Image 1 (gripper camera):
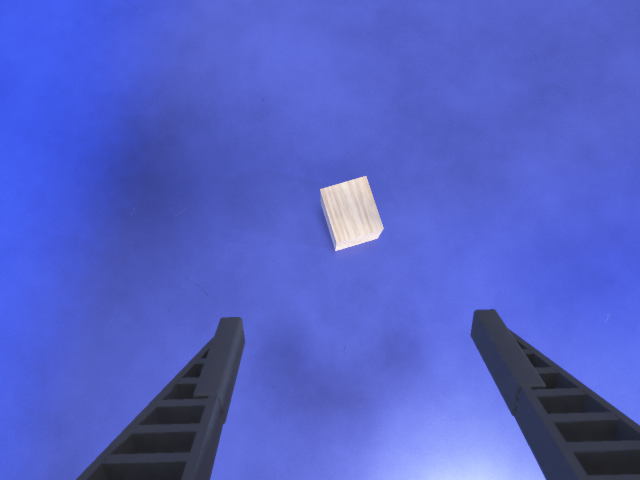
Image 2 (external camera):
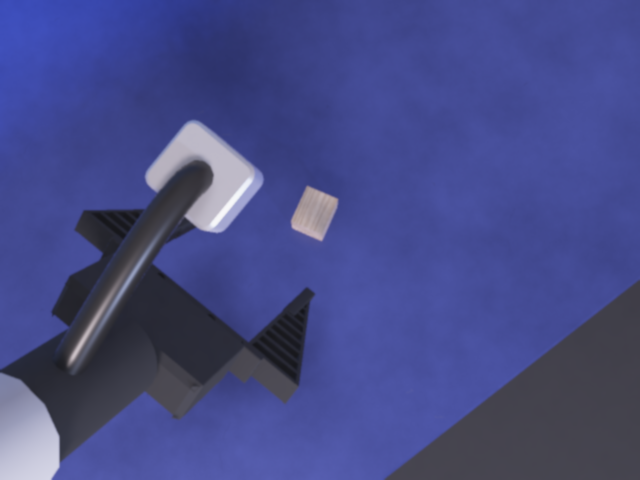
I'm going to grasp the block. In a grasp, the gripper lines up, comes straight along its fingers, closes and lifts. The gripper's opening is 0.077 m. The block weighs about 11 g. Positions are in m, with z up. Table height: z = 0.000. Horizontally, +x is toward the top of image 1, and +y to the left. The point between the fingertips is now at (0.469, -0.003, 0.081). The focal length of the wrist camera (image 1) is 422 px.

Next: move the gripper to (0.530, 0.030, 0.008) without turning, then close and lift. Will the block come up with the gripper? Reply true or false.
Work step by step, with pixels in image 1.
Open fingertips: (213, 210) and (357, 205)
Their height above the table: 0.008 m
Way in: a finger hits the block at (365, 234).
Answer: false
